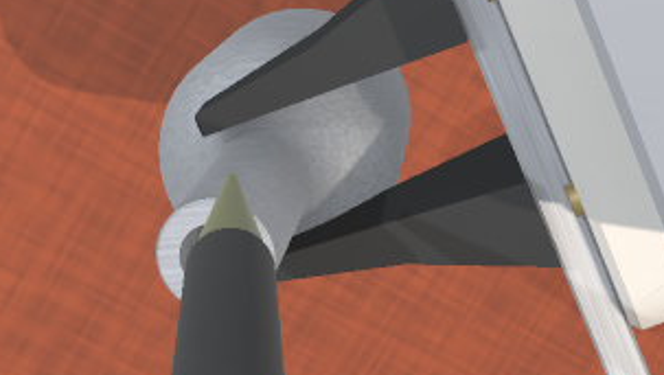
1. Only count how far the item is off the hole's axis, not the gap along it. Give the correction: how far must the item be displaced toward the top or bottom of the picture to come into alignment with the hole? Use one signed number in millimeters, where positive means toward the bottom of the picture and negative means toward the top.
+11.3 mm
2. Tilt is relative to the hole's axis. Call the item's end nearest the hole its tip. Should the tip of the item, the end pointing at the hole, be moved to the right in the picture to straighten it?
Yes
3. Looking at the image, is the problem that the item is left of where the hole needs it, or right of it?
It's right of it.
